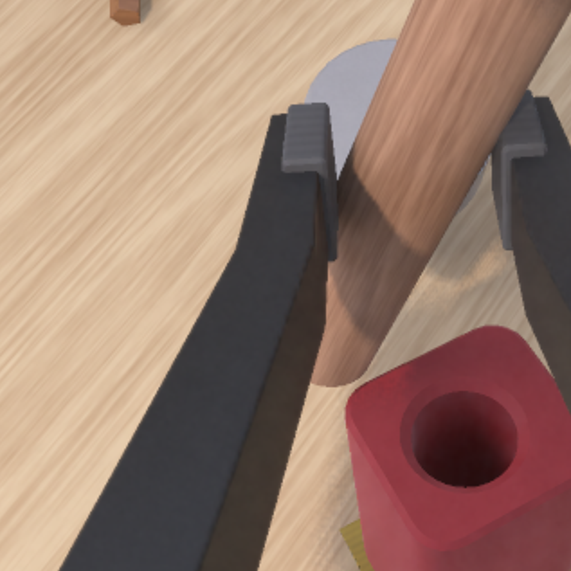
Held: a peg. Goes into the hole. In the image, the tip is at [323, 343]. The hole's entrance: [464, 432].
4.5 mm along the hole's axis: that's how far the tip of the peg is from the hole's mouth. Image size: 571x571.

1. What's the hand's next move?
Swing the peg's rear end 21.1 degrees left and 2.2 degrees toward the camera, pivoting on its tip. Move the peg 21.2 mm right and 15.5 mm toward the camera. Then slide it straight in.
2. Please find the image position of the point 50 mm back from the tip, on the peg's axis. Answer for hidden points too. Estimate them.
[432, 123]
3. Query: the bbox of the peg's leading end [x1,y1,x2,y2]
[273, 301, 371, 386]
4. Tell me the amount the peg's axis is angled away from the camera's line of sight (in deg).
38.1 degrees
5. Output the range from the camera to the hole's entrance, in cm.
17.0 cm
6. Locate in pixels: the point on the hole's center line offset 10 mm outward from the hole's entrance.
[465, 401]
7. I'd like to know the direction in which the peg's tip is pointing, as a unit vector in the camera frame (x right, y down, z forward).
[-0.33, 0.61, 0.72]
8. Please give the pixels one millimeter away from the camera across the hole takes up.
5.8
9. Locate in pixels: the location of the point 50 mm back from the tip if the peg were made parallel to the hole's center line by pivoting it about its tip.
[287, 125]
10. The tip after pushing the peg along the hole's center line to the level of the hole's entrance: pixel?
[325, 357]
